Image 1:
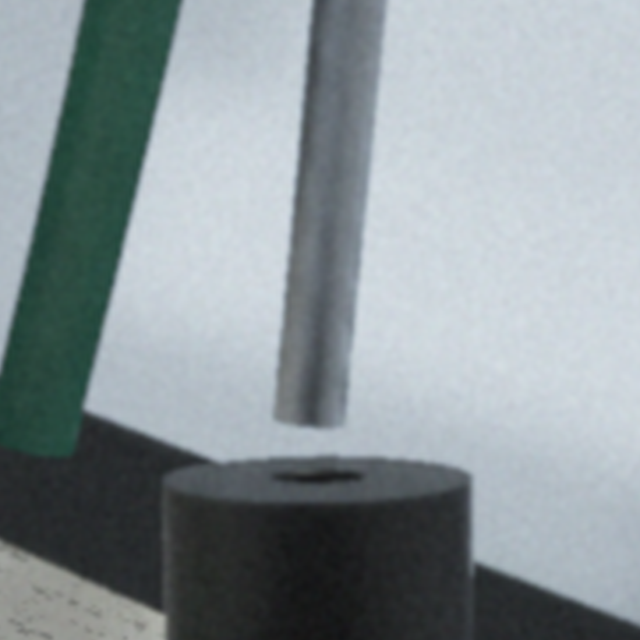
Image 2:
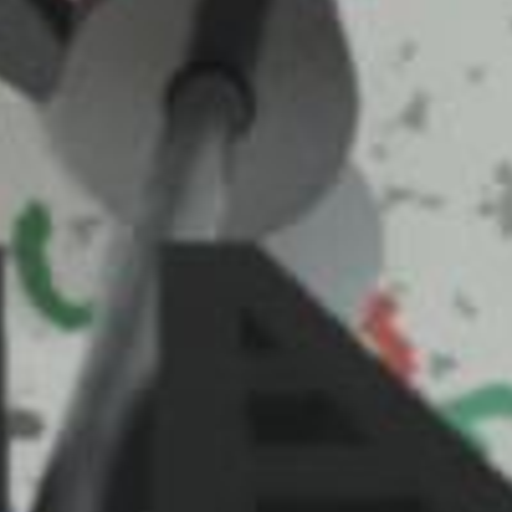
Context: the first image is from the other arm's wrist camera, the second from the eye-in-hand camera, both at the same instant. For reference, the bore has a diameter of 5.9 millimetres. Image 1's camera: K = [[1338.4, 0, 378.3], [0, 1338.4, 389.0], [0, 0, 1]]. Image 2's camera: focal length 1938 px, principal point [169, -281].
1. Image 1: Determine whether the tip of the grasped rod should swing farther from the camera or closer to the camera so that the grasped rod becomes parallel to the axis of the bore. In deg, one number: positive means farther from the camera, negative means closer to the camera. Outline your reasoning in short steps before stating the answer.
If it were straight, the grasped rod would be seen about 84° from end-on
It's seen about 80° from end-on
Its back end leans 84 - 80 = 4° closer to the camera, so its tip points farther from the camera
Final answer: -4

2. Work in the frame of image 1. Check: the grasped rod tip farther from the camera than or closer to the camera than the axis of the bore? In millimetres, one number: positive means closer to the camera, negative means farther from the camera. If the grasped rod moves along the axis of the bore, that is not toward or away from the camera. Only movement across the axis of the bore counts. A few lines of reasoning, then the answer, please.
Image 1: tip at [308, 421], bore at [318, 476]
Image 2: tip at [209, 108], bore at [209, 104]
Let g be the gap along the axis, d the offset away from image 1's camera, and s the offset to the right in image 1
s ≈ -0.6 mm
In image 1 it looks 3.5 mm out along the axis: 0.99 g + 0.15 d = 3.5
In image 2 it looks 0.3 mm out along the axis: 0.33 g + 0.74 d + 0.58 s = 0.3
Solving: g = 3.6 mm, d = -0.8 mm
Final answer: 0.8

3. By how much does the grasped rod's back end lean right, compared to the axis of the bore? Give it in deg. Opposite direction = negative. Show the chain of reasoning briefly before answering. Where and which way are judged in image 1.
Tip at [308, 421]
20 mm back along its center line: [339, 106]
If it were straight, that would be at [306, 106]
The difference has a component of 33.1 px right
At about 15.99 px/mm, that's 33.1 / 15.99 = 2.1 mm
Its back end leans asin(2.1 / 20) = 6° that way, so its tip points left
Final answer: 6
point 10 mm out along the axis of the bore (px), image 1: [317, 322]
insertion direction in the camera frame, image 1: [0.00, 1.00, 0.09]
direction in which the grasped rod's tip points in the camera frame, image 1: [-0.10, 0.98, 0.15]
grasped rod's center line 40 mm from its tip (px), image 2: [113, 429]
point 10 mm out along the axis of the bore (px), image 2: [211, 159]
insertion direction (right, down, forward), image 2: [0.01, -0.14, 0.99]
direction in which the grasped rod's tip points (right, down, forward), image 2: [0.13, -0.16, 0.98]
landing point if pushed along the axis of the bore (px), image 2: [208, 90]
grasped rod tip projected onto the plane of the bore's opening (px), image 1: [309, 478]

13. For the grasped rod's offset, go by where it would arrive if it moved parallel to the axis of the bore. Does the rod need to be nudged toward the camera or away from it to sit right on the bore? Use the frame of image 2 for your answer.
Away from it
